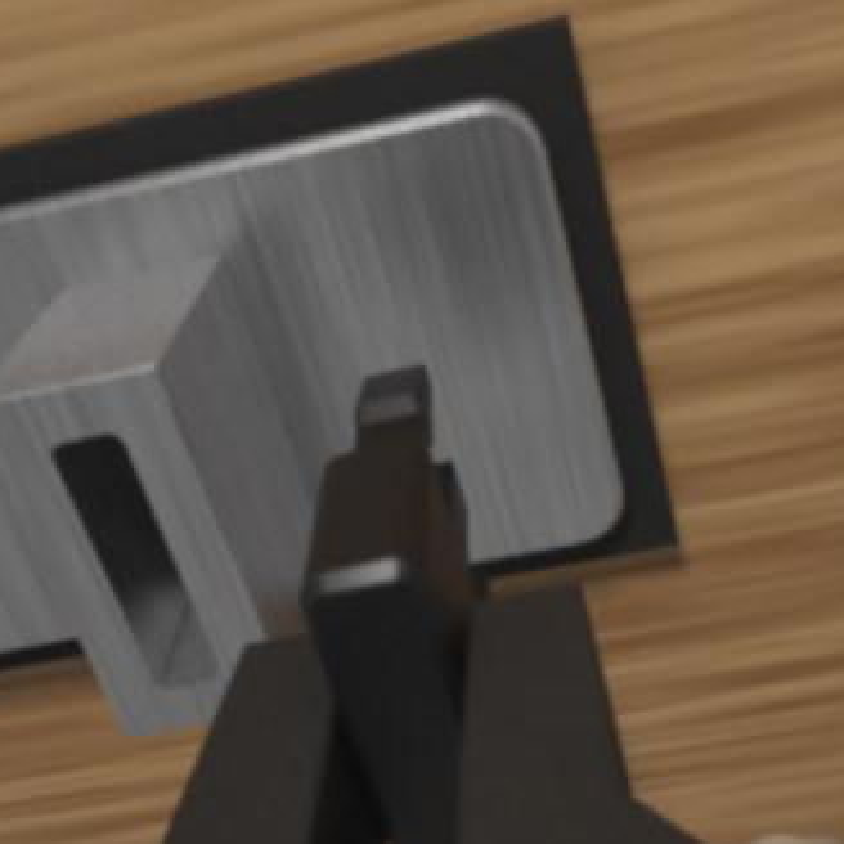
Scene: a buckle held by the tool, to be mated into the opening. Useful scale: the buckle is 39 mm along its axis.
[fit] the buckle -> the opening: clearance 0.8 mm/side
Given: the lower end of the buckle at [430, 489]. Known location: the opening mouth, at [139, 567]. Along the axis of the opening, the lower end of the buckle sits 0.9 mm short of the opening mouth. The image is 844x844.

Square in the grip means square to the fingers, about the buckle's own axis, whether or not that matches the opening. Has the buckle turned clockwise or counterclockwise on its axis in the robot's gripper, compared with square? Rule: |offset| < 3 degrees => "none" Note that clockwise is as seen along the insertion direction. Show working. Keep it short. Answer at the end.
Across its leading end, its midline runs from [399, 496] to [460, 482]
Square in the fingers, that would run from [399, 496] to [460, 482]
So it's rolled about 0°
Final answer: none

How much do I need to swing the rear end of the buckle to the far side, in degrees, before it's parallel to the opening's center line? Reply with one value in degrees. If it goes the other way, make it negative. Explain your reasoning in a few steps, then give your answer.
Leading end at [430, 489]
30 mm back along its center line: [423, 681]
If it were straight, that would be at [407, 683]
The difference has a component of 6.3 px to the near side
At about 9.46 px/mm, that's 6.3 / 9.46 = 0.7 mm
Its rear end leans asin(0.7 / 30) = 1° that way, so its leading end points to the far side
Final answer: 1

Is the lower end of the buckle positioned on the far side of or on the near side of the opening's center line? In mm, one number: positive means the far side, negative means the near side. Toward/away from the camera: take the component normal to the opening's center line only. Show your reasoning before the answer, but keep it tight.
Leading end at [430, 489], opening at [139, 567]
Gap along the axis ≈ 0.9 mm
Pushed straight in, it lands at [430, 484]
Its miss has a component of 158.0 px to the near side
Scale that way ≈ 7.6 px/mm
Offset = 158.0 / 7.6 = 20.8 mm
Final answer: -20.8

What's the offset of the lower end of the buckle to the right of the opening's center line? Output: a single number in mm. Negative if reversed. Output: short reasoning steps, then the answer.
Leading end at [430, 489], opening at [139, 567]
Gap along the axis ≈ 0.9 mm
Pushed straight in, it lands at [430, 484]
Its miss has a component of 254.2 px right
Scale that way ≈ 9.25 px/mm
Offset = 254.2 / 9.25 = 27.5 mm
Final answer: 27.5

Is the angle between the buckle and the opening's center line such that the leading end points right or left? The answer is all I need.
Left

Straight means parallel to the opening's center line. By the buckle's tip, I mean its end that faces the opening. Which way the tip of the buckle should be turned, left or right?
It should be turned to the right.
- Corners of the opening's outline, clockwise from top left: [46, 446], [119, 431], [224, 678], [157, 690]
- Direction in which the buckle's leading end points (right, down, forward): [-0.04, -0.41, 0.91]
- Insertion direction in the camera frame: [0.01, -0.42, 0.91]
